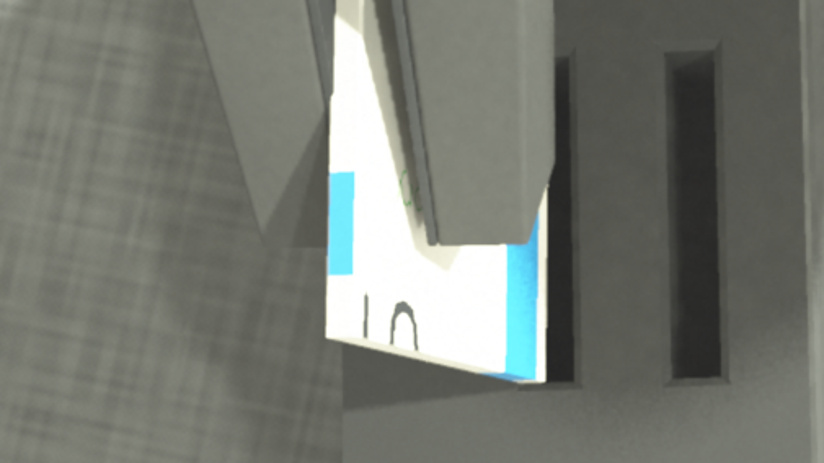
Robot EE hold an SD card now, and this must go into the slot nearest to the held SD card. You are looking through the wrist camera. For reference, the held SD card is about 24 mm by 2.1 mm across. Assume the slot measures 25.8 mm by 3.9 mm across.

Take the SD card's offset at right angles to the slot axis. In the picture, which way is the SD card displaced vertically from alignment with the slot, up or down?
Down
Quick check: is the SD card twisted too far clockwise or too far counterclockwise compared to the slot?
clockwise
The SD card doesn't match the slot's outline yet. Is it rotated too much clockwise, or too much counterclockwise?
It's rotated too much clockwise.
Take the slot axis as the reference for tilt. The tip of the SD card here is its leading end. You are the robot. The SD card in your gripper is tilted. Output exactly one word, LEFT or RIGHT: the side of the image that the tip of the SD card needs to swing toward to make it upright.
LEFT
